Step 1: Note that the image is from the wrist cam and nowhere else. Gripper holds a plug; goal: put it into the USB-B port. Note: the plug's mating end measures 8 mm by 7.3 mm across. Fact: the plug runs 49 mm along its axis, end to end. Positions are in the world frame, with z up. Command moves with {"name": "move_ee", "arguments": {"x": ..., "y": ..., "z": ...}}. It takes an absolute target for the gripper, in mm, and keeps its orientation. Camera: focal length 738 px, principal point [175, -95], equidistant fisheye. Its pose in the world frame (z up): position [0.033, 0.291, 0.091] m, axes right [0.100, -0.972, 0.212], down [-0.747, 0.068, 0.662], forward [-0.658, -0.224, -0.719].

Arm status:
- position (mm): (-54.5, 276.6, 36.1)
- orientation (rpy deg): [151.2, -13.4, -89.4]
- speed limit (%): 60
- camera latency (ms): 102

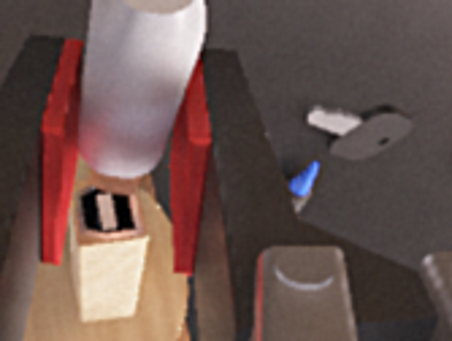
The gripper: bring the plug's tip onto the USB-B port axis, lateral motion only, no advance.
{"name": "move_ee", "arguments": {"x": -54.5, "y": 277.9, "z": 39.6}}
